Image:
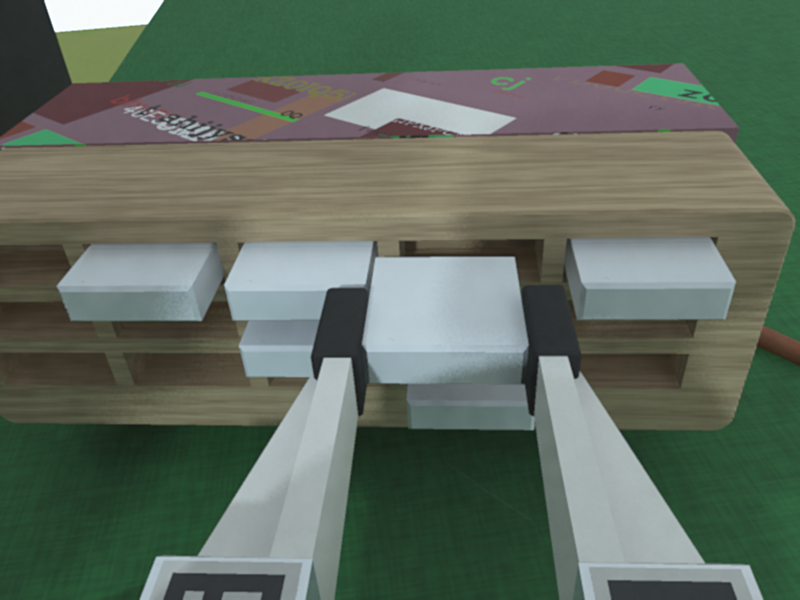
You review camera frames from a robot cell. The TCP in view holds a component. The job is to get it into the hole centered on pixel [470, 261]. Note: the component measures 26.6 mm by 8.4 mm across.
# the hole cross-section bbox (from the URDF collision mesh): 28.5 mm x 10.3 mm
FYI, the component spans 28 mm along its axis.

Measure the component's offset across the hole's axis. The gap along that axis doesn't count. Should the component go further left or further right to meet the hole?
right
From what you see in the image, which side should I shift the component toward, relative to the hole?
The right
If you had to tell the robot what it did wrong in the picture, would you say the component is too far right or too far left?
I'd say it's too far left.
